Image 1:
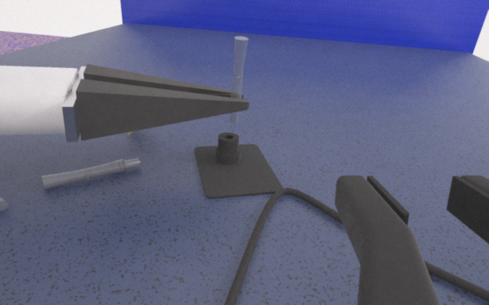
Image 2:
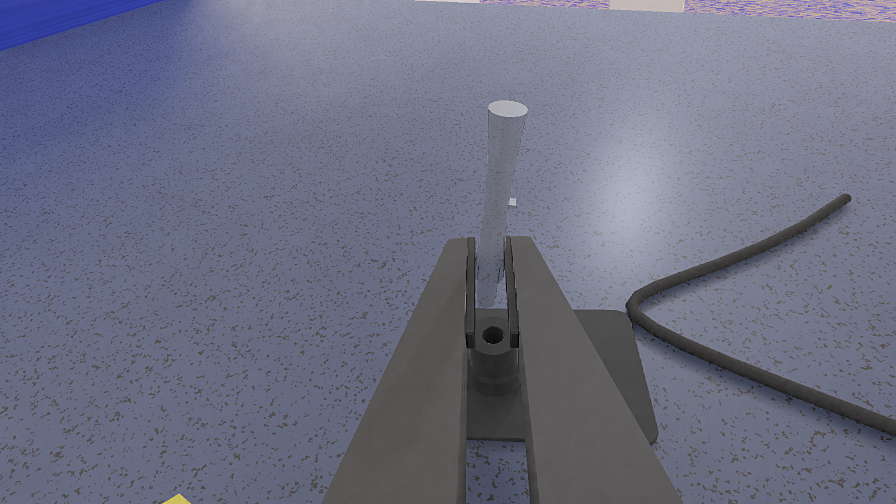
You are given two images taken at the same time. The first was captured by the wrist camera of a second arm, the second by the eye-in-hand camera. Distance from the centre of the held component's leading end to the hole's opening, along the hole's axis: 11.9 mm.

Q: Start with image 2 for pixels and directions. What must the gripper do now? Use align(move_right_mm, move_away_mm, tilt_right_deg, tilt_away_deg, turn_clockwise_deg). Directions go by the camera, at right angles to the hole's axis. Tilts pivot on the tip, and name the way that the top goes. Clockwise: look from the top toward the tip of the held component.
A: align(2.1, -4.2, -7, 0, 0)

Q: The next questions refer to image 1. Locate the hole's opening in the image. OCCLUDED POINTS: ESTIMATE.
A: (228, 136)

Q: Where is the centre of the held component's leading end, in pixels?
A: (233, 121)

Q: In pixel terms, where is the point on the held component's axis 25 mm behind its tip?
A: (236, 92)

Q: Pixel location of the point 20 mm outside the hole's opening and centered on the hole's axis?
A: (229, 113)

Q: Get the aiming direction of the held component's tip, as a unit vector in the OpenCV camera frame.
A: [-0.10, 0.83, 0.55]

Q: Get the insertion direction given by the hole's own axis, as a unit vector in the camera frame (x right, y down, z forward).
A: [-0.06, 0.89, 0.46]

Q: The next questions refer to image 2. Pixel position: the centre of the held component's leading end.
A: (485, 300)

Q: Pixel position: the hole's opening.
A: (493, 334)

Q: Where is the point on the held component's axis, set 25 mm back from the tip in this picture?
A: (492, 240)

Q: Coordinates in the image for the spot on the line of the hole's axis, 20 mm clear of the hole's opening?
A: (491, 291)

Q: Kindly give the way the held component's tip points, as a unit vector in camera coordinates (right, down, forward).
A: [-0.04, 0.77, 0.64]

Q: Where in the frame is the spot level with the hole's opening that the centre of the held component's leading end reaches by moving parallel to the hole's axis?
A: (486, 325)

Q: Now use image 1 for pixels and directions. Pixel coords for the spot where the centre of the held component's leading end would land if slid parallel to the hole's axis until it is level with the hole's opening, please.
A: (233, 135)

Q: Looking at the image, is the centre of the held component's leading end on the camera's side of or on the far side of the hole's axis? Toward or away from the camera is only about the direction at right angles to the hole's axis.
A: far side

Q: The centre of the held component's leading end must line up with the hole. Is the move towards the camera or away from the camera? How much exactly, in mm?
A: 3.2 mm towards
